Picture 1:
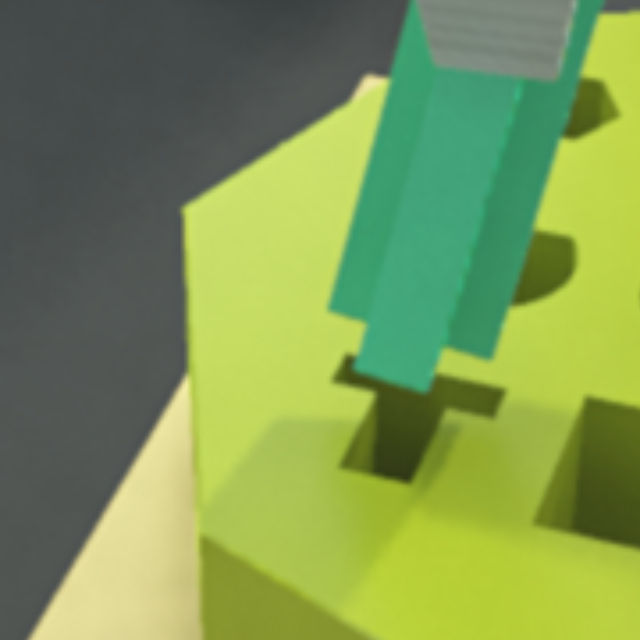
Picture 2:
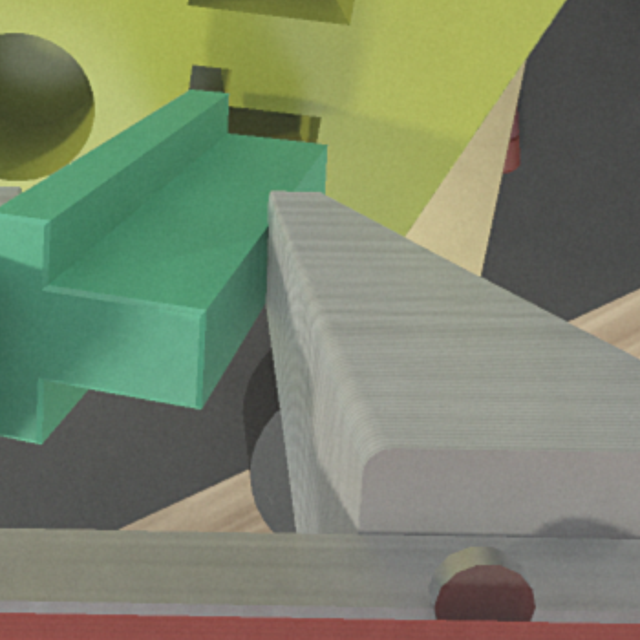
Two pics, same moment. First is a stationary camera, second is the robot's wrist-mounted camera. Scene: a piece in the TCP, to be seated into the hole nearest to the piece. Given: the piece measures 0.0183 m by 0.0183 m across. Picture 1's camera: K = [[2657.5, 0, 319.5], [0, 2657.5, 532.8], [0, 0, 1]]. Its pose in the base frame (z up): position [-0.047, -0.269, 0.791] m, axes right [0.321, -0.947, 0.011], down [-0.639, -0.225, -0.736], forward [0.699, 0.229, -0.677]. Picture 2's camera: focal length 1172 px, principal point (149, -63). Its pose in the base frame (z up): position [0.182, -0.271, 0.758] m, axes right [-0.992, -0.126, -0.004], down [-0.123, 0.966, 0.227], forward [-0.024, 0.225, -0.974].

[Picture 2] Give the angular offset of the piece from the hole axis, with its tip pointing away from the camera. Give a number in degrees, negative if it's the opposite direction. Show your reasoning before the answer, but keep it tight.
Tip at (255, 166)
50 mm back along its center line: (136, 293)
If it were straight, that would be at (303, 403)
The difference has a component of 119.3 px toward the camera
At about 10.19 px/mm, that's 119.3 / 10.19 = 11.7 mm
Its tail end leans asin(11.7 / 50) = 14° that way, so its tip points away from the camera
So: +14
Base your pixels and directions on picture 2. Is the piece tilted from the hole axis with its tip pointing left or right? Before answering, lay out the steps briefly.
Tip at (255, 166)
50 mm back along its center line: (136, 293)
If it were straight, that would be at (303, 403)
The difference has a component of 142.4 px left
At about 11.35 px/mm, that's 142.4 / 11.35 = 12.5 mm
Its tail end leans asin(12.5 / 50) = 14° that way, so its tip points right
So: right
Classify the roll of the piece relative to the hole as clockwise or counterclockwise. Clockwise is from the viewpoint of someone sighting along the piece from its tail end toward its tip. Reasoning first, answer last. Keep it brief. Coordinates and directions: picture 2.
Across its tip, its midline runs from (187, 158) to (326, 174)
Matched to the hole, that would run from (188, 150) to (325, 182)
So it's rolled about 6° counterclockwise
So: counterclockwise
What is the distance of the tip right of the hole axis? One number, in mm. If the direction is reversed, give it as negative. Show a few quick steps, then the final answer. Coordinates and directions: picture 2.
Tip at (255, 166), hole at (250, 136)
Gap along the axis ≈ 9.7 mm
Pushed straight in, it lands at (250, 136)
Its miss has a component of 0.1 px left
Scale that way ≈ 7.3 px/mm
Offset = 0.1 / 7.3 = 0.0 mm
So: 0.0
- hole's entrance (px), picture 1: (400, 422)
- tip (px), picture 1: (403, 351)
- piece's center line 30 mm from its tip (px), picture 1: (481, 81)
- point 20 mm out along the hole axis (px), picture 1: (407, 271)
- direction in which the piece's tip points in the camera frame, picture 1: [-0.24, 0.86, 0.45]
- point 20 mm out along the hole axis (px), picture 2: (263, 201)
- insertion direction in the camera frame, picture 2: [0.00, -0.23, 0.97]
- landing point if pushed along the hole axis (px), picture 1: (400, 422)
